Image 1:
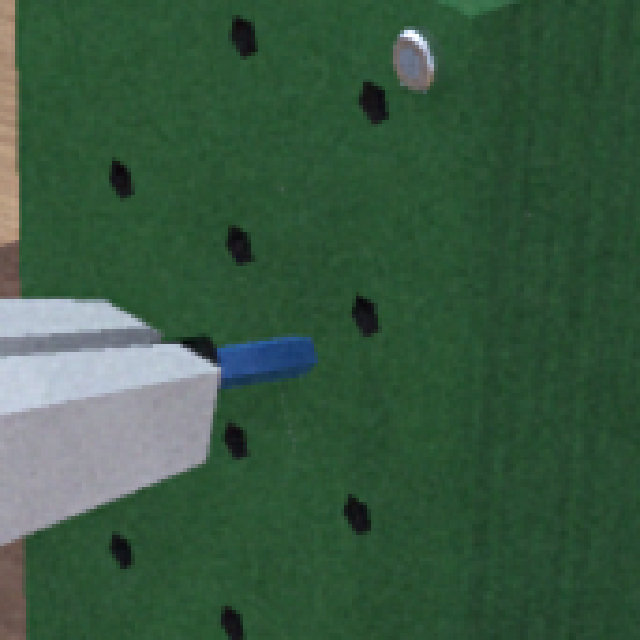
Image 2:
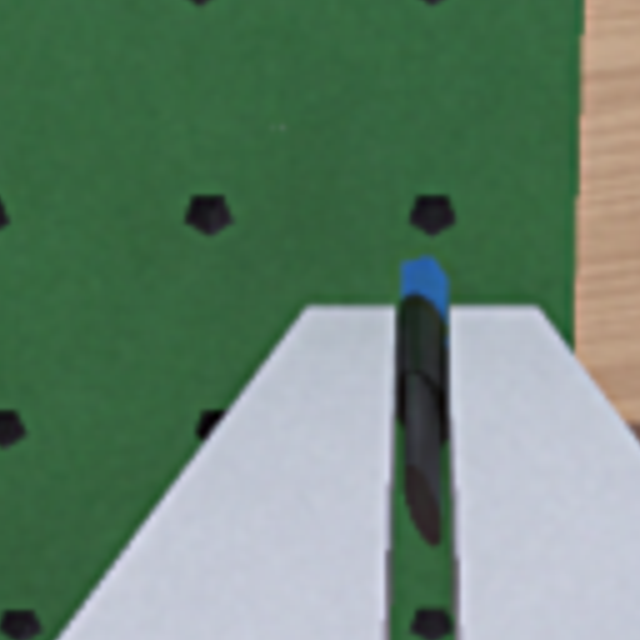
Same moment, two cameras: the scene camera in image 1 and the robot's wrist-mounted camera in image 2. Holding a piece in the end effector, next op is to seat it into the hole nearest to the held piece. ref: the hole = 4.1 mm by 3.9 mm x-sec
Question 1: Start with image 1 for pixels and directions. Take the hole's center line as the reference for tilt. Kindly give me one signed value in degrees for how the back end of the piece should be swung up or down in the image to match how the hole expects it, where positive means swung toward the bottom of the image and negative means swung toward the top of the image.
+9°

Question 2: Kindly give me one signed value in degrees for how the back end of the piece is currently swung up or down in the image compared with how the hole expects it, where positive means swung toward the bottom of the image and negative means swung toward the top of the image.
-9°

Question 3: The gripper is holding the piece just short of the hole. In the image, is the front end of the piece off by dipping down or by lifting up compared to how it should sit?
down

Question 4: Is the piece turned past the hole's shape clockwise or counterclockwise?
counterclockwise

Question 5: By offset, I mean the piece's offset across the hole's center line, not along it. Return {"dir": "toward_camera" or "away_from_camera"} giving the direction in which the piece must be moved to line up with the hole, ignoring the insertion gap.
{"dir": "toward_camera"}

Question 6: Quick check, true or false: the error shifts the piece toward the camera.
False

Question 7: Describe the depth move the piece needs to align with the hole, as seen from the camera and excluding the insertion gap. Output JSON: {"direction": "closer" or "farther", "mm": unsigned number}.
{"direction": "closer", "mm": 1.8}

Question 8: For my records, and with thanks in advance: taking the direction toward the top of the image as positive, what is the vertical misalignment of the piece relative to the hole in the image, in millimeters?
-1.2 mm

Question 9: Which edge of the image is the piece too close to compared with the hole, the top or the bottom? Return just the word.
bottom

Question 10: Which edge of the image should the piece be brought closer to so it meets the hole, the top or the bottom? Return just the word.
top

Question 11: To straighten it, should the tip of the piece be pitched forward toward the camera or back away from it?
The tip should be pitched forward toward the camera.

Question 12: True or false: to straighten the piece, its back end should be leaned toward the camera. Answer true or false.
false
